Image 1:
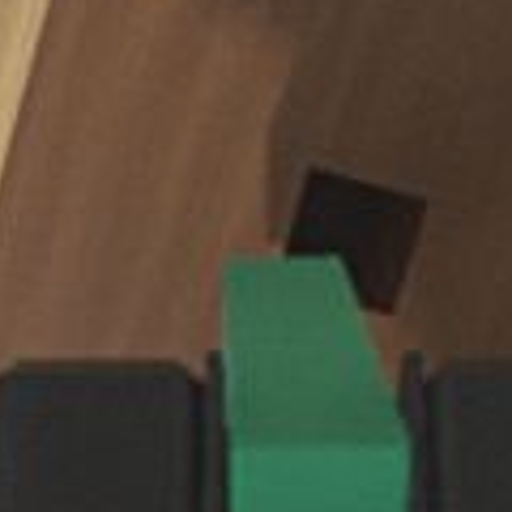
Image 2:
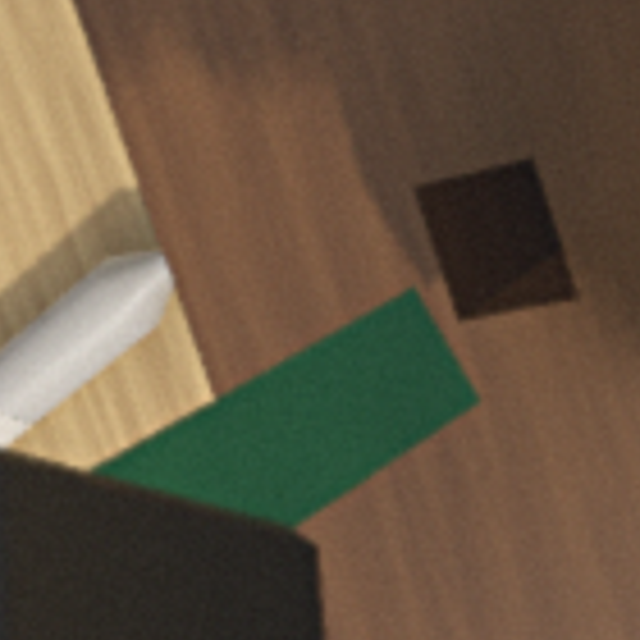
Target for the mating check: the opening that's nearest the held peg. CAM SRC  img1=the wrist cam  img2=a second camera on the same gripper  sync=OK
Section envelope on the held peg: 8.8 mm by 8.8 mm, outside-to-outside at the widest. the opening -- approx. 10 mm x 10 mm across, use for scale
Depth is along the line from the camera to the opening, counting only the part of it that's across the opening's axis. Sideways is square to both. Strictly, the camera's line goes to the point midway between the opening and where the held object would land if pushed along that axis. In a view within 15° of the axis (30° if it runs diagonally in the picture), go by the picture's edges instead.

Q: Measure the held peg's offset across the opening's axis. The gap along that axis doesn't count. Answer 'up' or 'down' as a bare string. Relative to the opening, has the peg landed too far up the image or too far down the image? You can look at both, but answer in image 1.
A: down
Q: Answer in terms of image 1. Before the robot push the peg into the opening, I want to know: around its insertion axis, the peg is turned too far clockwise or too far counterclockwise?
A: Too far counterclockwise
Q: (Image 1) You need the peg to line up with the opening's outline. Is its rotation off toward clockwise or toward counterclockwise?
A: It's off toward counterclockwise.
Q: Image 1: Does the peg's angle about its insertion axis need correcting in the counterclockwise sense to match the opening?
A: No.
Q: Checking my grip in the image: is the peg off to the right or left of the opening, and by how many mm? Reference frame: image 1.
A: Left, 5.7 mm
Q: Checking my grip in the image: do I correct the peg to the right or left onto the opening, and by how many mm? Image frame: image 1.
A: Right, 5.7 mm
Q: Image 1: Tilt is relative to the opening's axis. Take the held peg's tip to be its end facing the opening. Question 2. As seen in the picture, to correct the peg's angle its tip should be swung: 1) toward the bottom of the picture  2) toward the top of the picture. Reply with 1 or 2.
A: 2
